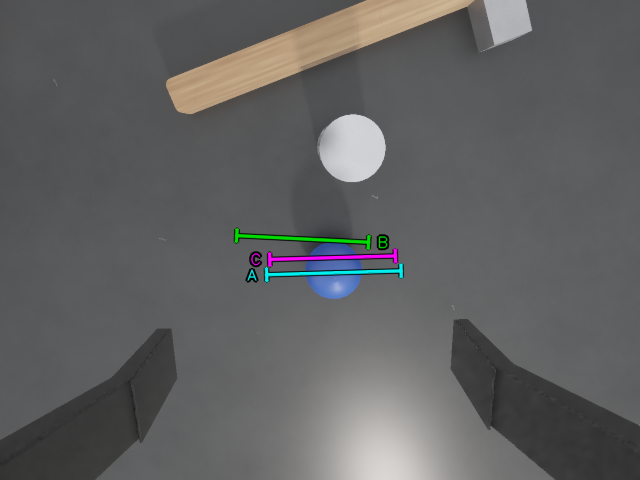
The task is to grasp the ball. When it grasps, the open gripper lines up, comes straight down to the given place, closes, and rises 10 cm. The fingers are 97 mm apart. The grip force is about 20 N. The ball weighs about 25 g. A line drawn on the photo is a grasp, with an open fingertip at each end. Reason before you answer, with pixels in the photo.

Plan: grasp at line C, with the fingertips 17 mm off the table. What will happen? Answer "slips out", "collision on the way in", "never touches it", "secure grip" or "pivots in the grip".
Open fingertips: (269, 259) and (395, 255)
Way in: clear.
The fingers overlap it by 26 mm from their tips.
Width at the pads: 42 mm
Once gripped, the pads press on it head-on.
Weight: about 25 g
Center of mass: (333, 270), 9 mm horizontally from the middle of where it's gripped
The pads can hold that.
Answer: secure grip
